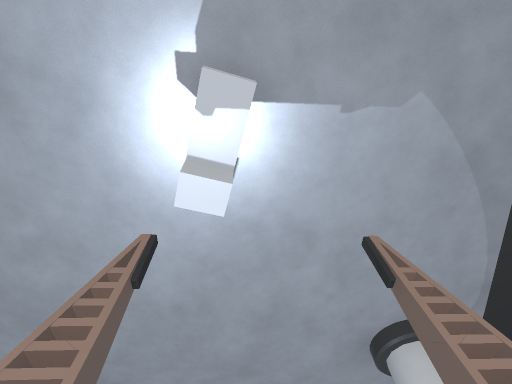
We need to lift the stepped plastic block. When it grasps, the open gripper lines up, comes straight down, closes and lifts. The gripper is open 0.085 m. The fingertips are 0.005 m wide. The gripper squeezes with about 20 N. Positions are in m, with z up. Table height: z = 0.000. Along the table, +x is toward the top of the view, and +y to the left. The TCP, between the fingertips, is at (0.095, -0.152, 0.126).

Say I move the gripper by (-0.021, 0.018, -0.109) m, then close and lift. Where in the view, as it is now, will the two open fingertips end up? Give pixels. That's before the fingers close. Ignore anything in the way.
(174, 174) and (282, 177)

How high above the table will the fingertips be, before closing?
0.017 m

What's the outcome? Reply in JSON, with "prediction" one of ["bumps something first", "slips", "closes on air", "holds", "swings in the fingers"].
{"prediction": "holds"}
